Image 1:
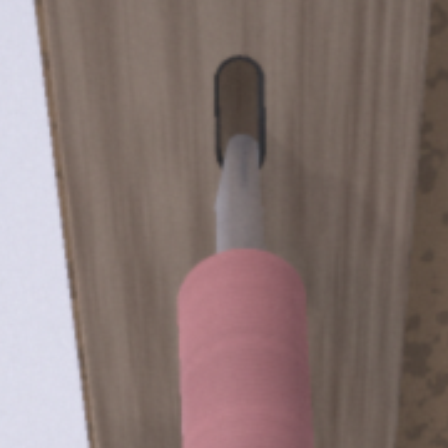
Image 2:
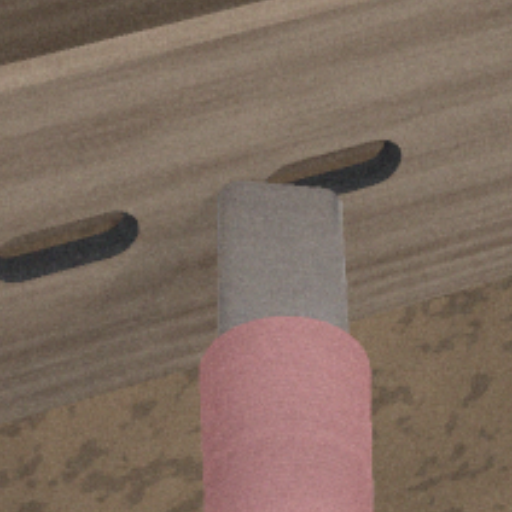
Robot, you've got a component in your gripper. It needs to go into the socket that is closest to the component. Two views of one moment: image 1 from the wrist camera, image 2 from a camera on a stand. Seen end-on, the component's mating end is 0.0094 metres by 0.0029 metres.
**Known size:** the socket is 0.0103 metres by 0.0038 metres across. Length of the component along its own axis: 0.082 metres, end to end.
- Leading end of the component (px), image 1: (236, 174)
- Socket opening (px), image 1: (240, 118)
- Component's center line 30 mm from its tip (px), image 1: (246, 404)
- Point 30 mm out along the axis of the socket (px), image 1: (276, 233)
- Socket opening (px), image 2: (332, 174)
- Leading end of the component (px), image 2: (279, 197)
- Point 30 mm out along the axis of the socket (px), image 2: (481, 462)
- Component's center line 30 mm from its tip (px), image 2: (288, 499)
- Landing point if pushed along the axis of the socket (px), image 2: (273, 184)
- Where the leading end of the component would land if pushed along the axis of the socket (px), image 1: (234, 169)
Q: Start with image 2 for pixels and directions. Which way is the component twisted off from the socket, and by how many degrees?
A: Clockwise, 11°
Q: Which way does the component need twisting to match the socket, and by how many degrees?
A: Counterclockwise, 11°
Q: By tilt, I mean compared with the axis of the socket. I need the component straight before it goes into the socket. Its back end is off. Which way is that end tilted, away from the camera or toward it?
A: Toward the camera.
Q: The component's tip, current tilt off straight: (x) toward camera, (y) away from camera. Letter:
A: y
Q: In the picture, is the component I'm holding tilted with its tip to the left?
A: No
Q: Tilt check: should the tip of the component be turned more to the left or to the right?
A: left
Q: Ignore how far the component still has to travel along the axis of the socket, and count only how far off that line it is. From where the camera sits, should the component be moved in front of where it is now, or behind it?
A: behind
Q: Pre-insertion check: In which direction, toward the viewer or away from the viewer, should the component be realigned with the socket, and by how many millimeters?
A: Away from the viewer, 2.0 mm
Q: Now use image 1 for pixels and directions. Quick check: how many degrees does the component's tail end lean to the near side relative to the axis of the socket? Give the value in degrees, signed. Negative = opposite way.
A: -16
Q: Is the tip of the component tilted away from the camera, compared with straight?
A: No
